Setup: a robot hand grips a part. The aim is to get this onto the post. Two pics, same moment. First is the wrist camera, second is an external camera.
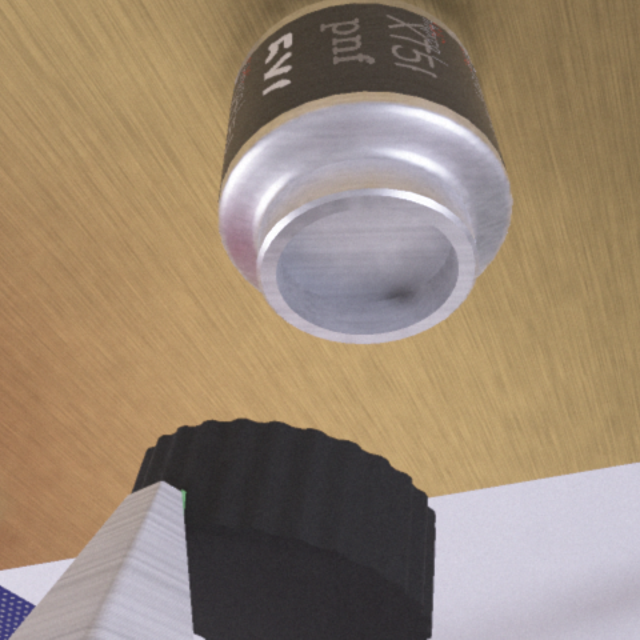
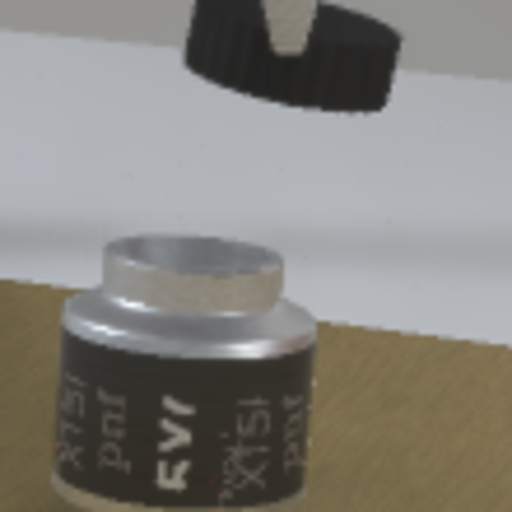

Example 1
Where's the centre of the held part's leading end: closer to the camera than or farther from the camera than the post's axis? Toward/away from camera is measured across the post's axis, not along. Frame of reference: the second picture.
Closer

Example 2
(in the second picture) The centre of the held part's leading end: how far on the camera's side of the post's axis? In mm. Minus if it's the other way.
1

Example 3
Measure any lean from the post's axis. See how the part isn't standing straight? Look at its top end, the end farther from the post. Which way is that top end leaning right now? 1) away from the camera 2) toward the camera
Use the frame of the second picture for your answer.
2

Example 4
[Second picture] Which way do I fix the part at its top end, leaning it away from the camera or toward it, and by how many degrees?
Away from the camera, 5°

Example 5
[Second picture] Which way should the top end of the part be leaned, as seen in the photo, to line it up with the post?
Left

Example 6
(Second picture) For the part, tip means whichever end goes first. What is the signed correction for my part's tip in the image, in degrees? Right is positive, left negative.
7°

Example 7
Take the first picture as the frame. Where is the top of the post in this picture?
[366, 276]

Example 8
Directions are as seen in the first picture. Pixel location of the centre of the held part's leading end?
[284, 504]

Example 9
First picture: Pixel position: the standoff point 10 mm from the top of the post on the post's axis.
[369, 314]

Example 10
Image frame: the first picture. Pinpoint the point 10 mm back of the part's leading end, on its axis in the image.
[273, 561]

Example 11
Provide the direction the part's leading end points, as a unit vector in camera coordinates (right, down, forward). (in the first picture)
[0.21, -0.68, 0.70]

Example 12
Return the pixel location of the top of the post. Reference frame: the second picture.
[194, 252]

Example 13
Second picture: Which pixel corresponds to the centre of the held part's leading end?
[285, 81]

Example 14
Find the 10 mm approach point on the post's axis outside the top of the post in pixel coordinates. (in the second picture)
[197, 212]

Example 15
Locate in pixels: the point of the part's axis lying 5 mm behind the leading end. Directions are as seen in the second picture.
[289, 62]

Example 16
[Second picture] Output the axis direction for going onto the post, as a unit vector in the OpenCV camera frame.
[-0.08, 0.98, 0.19]

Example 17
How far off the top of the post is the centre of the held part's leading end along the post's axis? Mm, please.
44 mm

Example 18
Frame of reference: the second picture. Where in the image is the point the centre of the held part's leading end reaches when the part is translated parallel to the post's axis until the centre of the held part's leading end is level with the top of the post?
[271, 259]

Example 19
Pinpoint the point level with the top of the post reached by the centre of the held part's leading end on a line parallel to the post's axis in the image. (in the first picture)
[288, 310]

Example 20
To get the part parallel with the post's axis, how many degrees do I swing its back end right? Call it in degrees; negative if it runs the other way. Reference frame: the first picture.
9

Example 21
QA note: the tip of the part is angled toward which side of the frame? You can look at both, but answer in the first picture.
Right

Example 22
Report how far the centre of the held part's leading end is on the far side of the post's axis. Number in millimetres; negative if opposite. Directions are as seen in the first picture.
10
